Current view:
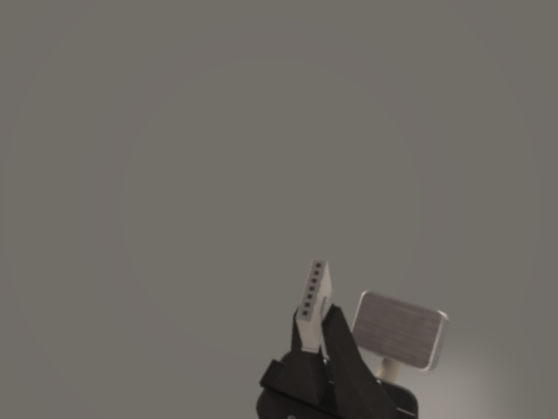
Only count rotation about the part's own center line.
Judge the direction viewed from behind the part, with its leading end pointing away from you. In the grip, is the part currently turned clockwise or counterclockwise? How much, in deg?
clockwise, 12°
